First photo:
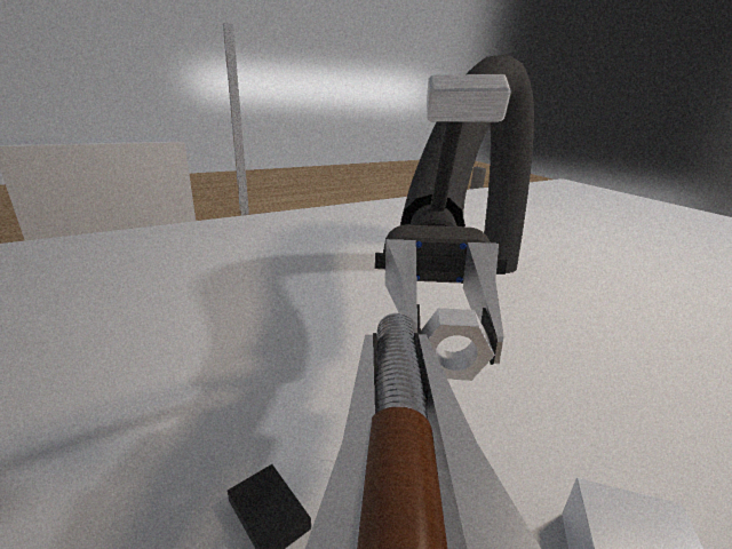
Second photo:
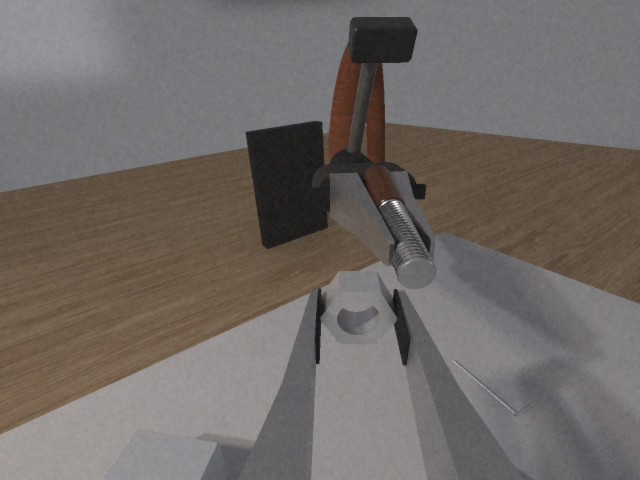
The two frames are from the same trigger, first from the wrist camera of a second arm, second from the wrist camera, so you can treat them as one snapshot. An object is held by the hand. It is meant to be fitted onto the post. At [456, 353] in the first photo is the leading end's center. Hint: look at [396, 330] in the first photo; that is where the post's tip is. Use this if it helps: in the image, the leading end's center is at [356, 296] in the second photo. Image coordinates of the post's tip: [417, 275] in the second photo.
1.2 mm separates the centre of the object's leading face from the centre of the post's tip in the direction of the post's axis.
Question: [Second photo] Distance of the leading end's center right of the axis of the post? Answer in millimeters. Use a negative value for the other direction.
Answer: -32.2
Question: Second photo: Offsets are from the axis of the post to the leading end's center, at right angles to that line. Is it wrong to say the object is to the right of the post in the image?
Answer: Yes
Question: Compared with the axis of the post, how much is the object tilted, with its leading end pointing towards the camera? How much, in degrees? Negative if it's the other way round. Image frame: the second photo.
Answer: -2.9
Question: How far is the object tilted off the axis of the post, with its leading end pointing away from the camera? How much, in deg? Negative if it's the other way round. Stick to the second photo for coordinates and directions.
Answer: 2.9
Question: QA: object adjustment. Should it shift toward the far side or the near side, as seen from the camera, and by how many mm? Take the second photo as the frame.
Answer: Near side, 3.3 mm
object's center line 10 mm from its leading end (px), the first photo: [454, 342]
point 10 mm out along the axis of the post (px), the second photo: [422, 287]
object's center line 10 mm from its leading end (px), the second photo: [357, 309]
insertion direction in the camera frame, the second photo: [-0.01, -0.52, 0.85]
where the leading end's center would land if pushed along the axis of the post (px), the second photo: [356, 295]
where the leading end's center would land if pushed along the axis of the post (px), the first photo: [456, 354]
